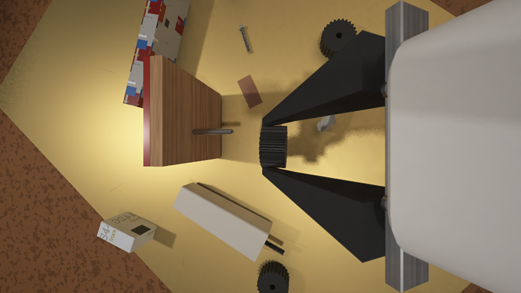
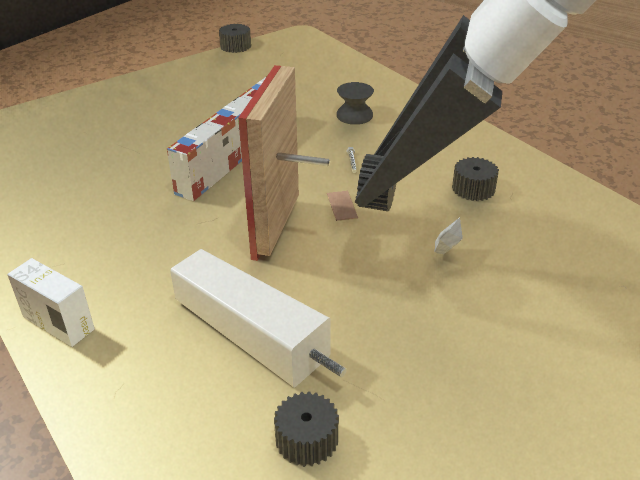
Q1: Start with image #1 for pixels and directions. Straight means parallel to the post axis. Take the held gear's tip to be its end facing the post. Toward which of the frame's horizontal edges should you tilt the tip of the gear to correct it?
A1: Toward the bottom edge
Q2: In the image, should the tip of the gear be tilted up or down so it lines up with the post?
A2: down
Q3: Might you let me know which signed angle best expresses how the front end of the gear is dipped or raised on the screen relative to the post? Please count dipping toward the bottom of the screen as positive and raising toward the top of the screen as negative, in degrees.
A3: -2°
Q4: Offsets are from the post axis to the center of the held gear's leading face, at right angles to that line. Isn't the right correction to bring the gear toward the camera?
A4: Yes
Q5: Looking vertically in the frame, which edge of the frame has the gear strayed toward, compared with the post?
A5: The bottom edge
